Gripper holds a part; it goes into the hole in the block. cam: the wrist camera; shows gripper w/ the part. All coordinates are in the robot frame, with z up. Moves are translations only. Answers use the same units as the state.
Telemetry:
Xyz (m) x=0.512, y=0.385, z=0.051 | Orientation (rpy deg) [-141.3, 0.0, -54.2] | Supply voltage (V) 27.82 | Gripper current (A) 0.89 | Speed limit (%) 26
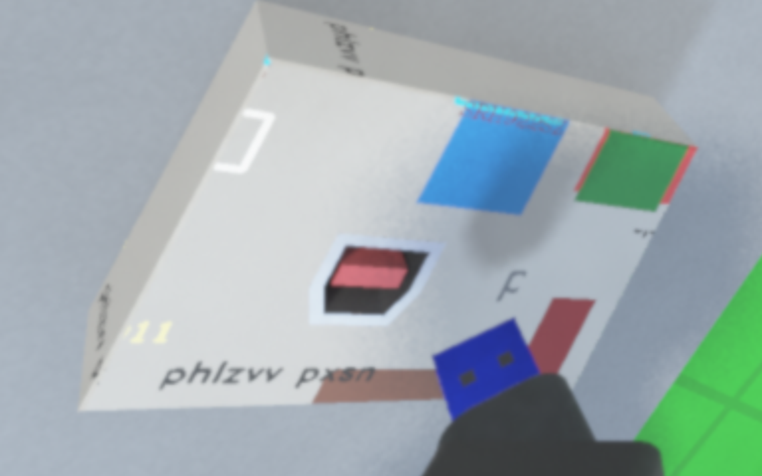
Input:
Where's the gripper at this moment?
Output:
x=0.512, y=0.385, z=0.051
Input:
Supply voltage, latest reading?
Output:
27.82 V
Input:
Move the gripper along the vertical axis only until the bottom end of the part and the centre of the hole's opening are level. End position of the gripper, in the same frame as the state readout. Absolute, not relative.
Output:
x=0.512, y=0.385, z=0.043
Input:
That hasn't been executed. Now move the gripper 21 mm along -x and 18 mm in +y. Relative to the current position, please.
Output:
x=-0.021, y=0.018, z=0.000
